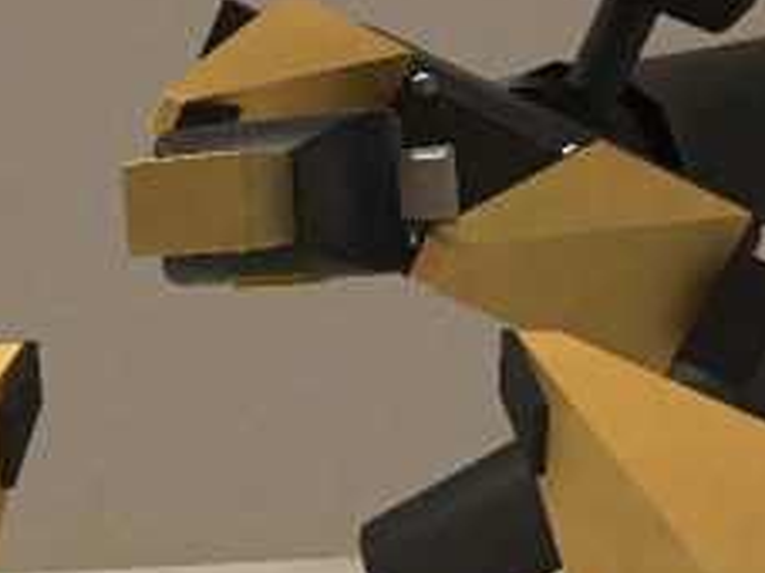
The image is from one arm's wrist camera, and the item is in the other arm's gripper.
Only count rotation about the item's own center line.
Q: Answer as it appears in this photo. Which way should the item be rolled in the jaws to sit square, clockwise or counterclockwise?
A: clockwise
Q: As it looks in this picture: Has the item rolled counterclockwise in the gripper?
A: yes
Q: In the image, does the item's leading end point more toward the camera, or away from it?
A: toward
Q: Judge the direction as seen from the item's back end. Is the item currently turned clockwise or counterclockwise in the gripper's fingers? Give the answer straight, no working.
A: clockwise
